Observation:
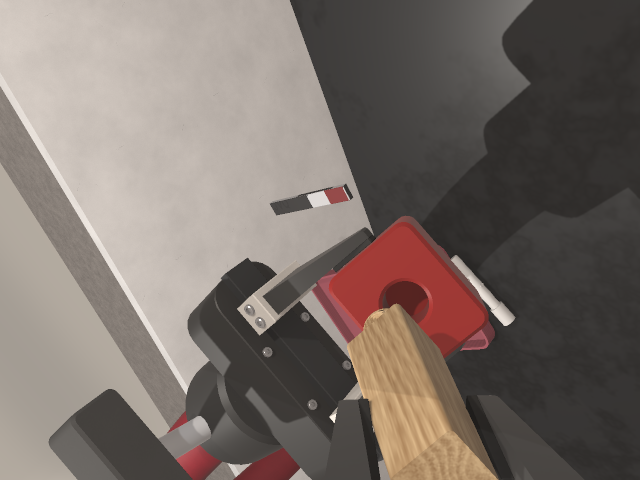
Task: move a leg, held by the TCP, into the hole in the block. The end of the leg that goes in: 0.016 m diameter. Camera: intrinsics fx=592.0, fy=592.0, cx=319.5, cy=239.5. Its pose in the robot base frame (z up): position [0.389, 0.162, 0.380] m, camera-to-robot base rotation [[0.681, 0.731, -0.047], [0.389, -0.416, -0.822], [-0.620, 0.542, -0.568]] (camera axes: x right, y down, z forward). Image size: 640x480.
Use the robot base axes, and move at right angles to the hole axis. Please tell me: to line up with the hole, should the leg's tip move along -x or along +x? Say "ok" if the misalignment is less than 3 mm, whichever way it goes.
ok
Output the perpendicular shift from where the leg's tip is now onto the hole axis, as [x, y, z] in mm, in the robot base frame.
[1.2, 4.7, -4.5]
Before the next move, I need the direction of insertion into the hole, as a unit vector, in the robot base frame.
[0.00, -0.70, -0.72]
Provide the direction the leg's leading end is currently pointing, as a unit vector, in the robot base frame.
[-0.16, -0.76, -0.64]
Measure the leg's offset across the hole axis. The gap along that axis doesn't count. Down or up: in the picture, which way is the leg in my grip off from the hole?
down
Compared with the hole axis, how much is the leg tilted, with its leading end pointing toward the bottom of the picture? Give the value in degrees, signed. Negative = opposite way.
-2
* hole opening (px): (405, 304)
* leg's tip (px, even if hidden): (386, 330)
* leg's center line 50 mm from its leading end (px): (409, 388)
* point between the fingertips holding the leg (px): (416, 403)
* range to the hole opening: 22.6 cm
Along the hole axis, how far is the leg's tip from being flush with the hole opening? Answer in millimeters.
Hard to tell from nearly end-on: about 11 to 35 mm. A side view would help.
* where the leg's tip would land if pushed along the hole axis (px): (390, 313)
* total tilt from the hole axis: 11°
